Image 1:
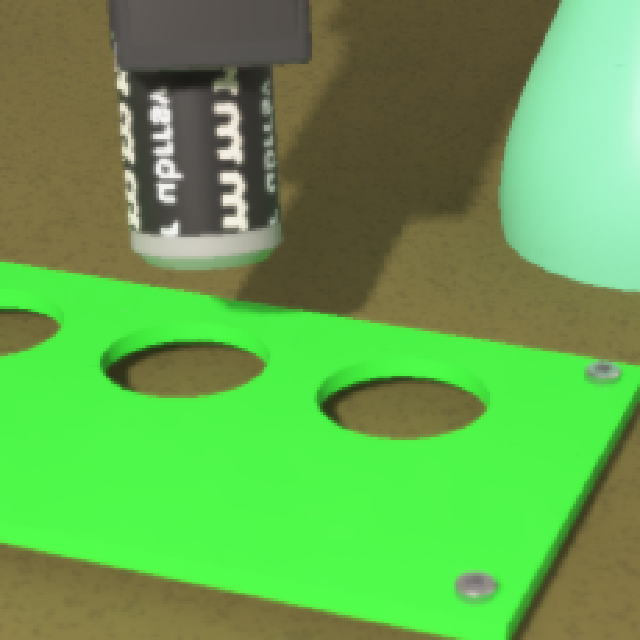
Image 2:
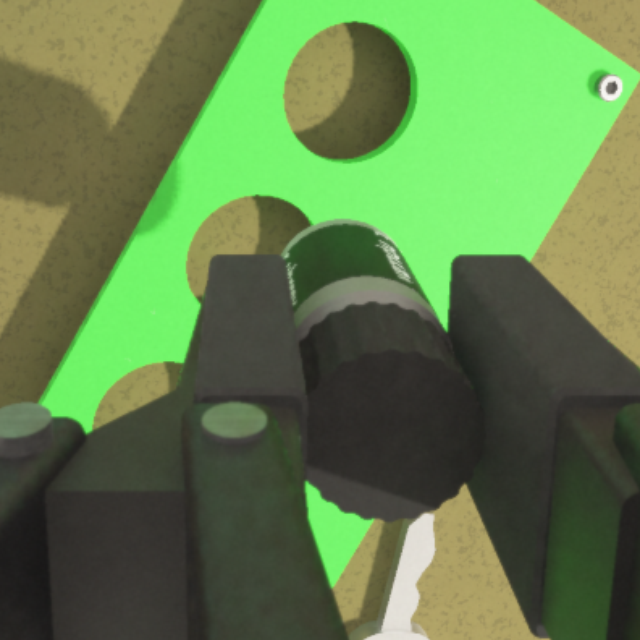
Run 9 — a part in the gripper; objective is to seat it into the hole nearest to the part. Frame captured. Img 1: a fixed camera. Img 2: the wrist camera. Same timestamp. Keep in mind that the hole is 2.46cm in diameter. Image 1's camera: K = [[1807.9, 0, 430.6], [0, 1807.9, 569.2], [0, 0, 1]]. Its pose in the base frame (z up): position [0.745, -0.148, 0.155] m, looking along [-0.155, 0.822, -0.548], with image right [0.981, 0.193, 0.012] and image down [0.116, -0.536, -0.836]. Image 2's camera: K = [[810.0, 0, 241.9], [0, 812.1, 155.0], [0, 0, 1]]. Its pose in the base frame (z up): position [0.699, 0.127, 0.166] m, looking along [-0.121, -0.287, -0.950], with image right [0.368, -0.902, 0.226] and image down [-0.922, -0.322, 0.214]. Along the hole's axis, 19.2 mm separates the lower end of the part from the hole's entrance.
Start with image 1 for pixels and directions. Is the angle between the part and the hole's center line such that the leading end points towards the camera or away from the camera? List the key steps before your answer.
If it were straight, the part would be seen about 67° from end-on
It's seen about 80° from end-on
Its tail end leans 80 - 67 = 13° away from the camera, so its leading end points towards the camera
Final answer: towards
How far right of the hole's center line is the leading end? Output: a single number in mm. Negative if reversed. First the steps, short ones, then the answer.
Leading end at (208, 258), hole at (185, 358)
Gap along the axis ≈ 19.2 mm
Pushed straight in, it lands at (215, 383)
Its miss has a component of 28.9 px right
Scale that way ≈ 6.99 px/mm
Offset = 28.9 / 6.99 = 4.1 mm
Final answer: 4.1
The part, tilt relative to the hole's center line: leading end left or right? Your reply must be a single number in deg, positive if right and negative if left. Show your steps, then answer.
Leading end at (208, 258)
20 mm back along its center line: (197, 107)
If it were straight, that would be at (199, 115)
The difference has a component of 1.6 px left
At about 7.66 px/mm, that's 1.6 / 7.66 = 0.2 mm
Its tail end leans asin(0.2 / 20) = 1° that way, so its leading end points right
Final answer: 1
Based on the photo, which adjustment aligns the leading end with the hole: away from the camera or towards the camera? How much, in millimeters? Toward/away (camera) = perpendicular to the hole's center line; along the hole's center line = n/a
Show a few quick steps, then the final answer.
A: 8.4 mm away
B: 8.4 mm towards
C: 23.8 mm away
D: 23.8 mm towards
Image 1: leading end at (208, 258), hole at (185, 358)
Image 2: leading end at (339, 278), hole at (255, 262)
Let g be the gap along the axis, d the offset away from image 1's camera, and s the offset to the right in image 1
s ≈ 4.1 mm
In image 1 it looks 13.5 mm out along the axis: 0.9 g + 0.45 d = 13.5
In image 2 it looks 9.2 mm across the axis (right is positive): -0.8 d + 0.6 s = 9.2
Solving: g = 19.2 mm, d = -8.4 mm
Final answer: A
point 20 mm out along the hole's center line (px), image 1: (176, 230)
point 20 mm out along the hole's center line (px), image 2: (286, 307)
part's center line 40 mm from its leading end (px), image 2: (383, 416)
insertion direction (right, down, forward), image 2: [-0.23, -0.21, 0.95]
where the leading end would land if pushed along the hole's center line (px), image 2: (302, 239)
